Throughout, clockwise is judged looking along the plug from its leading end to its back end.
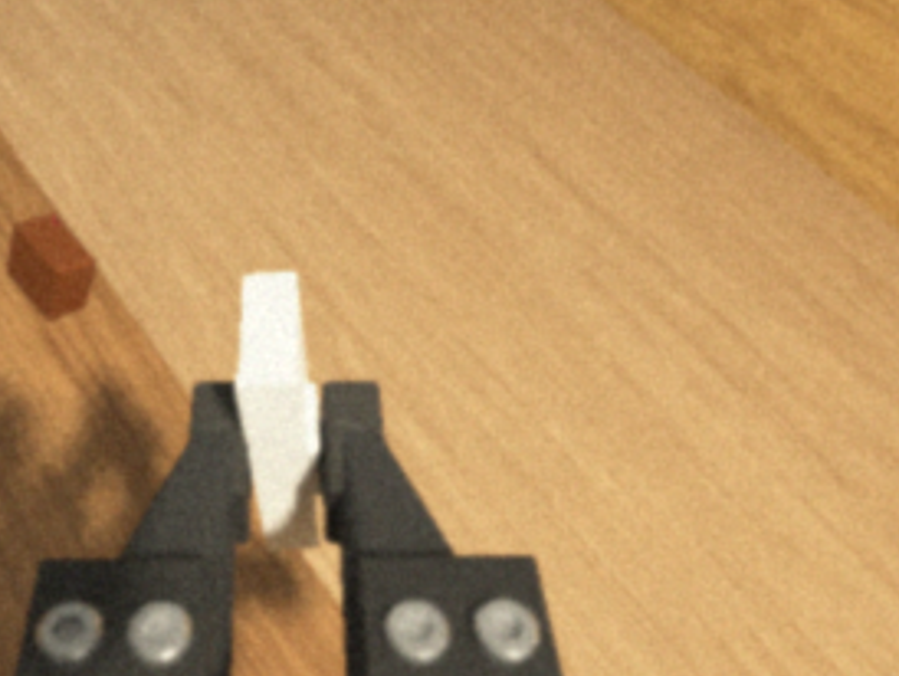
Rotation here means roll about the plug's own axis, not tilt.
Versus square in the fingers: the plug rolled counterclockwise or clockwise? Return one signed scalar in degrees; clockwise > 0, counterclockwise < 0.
5.1
